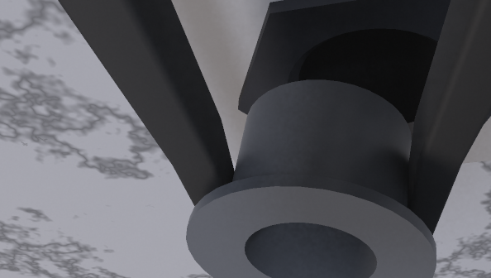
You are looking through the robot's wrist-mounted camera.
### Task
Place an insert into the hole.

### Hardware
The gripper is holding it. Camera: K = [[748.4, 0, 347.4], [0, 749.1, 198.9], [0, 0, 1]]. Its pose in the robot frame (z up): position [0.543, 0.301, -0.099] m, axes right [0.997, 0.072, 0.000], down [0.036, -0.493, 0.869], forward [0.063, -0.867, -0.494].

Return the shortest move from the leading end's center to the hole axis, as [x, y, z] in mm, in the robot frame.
[8.8, -1.0, 0.0]
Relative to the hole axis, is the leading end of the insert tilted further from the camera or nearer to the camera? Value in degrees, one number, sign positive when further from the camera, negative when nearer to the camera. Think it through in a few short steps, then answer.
If it were straight, the insert would be seen about 56° from end-on
It's seen about 52° from end-on
Its tail end leans 56 - 52 = 4° nearer to the camera, so its leading end points further from the camera
So: +4
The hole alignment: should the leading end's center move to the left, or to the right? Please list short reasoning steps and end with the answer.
Leading end at (328, 137), hole at (377, 91)
Gap along the axis ≈ 11.1 mm
Pushed straight in, it lands at (329, 85)
Its miss has a component of 48.5 px to the left
Scale that way ≈ 5.59 px/mm
Offset = 48.5 / 5.59 = 8.7 mm
So: Right
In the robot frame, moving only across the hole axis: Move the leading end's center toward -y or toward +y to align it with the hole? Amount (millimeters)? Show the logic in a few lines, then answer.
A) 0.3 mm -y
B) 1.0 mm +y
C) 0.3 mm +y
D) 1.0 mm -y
Move to the right ≈ 8.7 mm, along [1.00, 0.08, 0.00]
Move further from the camera ≈ 1.7 mm, along [0.08, -1.00, 0.00]
y: 8.7 × 0.08 + 1.7 × -1.0 = -1.0 mm
So: D
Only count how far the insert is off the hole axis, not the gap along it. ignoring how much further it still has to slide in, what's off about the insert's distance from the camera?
it's too close
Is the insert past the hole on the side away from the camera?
No
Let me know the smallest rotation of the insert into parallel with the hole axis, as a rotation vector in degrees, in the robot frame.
[4, 6, 0]
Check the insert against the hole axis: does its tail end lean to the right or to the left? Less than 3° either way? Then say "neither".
Left
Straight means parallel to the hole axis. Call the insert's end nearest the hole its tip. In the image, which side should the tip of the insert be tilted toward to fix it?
Left
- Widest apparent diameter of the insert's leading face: 166 px
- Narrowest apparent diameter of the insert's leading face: 103 px
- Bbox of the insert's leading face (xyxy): [246, 79, 411, 185]
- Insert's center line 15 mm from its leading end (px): (317, 210)
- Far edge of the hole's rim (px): (375, 136)
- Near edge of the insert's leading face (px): (326, 80)
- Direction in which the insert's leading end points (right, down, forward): [0.10, -0.83, 0.55]
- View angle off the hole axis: 52°
